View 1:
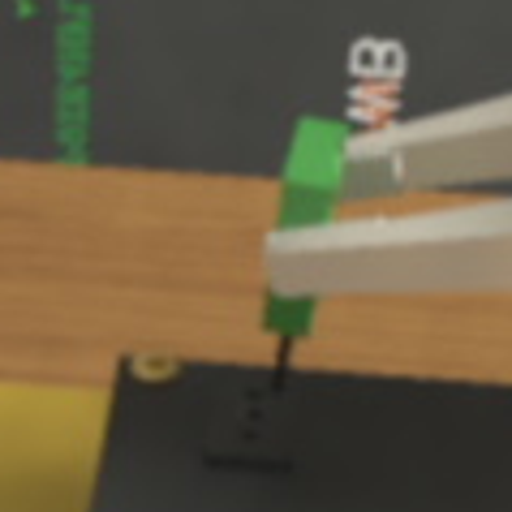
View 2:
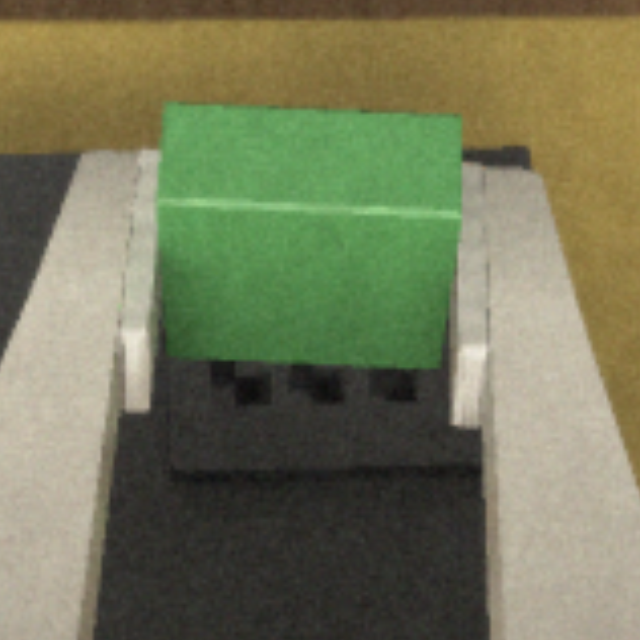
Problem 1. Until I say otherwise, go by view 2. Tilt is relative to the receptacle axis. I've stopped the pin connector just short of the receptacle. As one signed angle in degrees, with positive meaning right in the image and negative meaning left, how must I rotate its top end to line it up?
3°
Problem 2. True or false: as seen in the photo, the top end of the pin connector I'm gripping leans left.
True
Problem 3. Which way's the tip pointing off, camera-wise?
Away from the camera.
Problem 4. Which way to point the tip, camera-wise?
Toward the camera.
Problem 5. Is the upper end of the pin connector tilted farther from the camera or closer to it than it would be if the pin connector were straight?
closer
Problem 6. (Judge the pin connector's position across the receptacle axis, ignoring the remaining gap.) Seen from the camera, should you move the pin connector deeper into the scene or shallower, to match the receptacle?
Deeper
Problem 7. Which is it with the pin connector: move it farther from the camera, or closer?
Move it farther from the camera, 4.0 mm.
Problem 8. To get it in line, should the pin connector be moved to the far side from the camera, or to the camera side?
To the far side from the camera, 4.0 mm.
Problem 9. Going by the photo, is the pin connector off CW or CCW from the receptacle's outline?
It's off 6° CW.
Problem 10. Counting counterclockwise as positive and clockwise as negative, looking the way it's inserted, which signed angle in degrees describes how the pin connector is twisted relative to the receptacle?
-6°
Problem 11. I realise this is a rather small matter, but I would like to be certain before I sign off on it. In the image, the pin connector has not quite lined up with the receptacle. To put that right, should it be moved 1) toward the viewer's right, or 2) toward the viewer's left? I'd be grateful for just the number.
1
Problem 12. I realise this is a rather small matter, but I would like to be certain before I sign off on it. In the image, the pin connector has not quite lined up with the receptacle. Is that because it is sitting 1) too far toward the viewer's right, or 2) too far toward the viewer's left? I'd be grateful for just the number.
2
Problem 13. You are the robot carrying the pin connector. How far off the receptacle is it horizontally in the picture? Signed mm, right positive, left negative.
-1.7 mm
